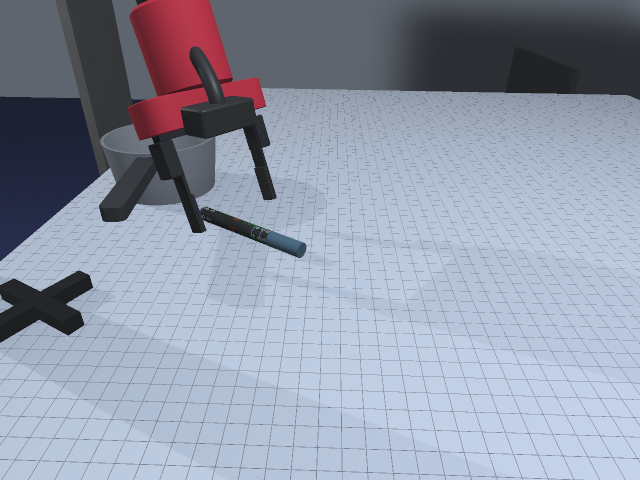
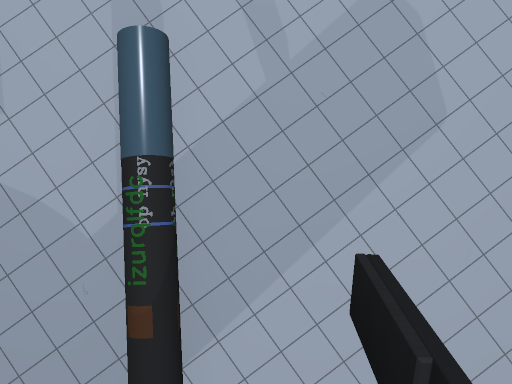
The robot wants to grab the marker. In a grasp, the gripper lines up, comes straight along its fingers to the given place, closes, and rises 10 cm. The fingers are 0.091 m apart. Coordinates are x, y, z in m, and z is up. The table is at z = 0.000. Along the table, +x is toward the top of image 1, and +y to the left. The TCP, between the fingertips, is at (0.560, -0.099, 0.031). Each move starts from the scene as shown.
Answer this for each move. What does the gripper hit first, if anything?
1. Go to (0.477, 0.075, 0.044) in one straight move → The pan
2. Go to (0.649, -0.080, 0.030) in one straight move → Nothing
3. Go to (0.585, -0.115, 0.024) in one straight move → Nothing
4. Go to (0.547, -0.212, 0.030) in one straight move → Nothing
